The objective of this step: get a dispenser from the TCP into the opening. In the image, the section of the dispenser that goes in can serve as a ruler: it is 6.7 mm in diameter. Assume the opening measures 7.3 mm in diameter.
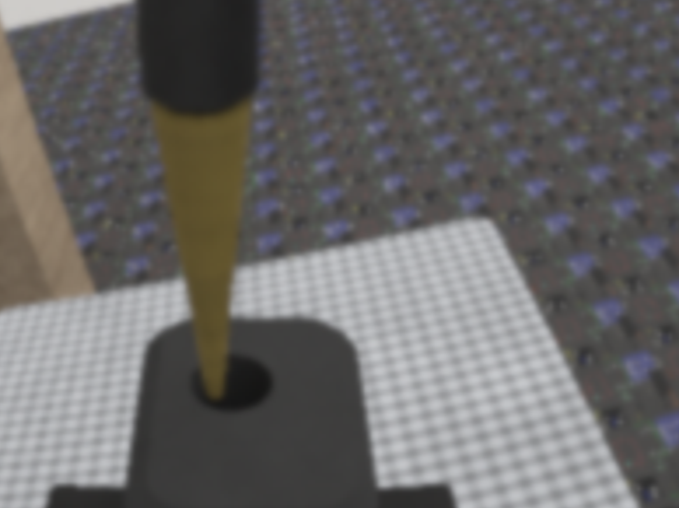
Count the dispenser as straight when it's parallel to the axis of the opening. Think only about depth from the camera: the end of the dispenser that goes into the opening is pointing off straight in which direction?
Away from the camera
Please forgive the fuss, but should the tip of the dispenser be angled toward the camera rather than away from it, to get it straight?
Yes
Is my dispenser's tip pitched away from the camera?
Yes.
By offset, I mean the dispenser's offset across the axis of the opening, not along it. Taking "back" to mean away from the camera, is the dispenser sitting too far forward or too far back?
too far forward
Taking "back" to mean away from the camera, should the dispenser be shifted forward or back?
back
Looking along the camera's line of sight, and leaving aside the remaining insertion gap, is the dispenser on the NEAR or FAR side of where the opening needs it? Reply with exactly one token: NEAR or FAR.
NEAR
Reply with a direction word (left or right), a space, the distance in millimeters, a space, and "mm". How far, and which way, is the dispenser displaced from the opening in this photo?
left 1.5 mm
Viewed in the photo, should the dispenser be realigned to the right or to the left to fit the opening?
Right
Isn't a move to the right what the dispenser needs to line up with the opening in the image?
Yes
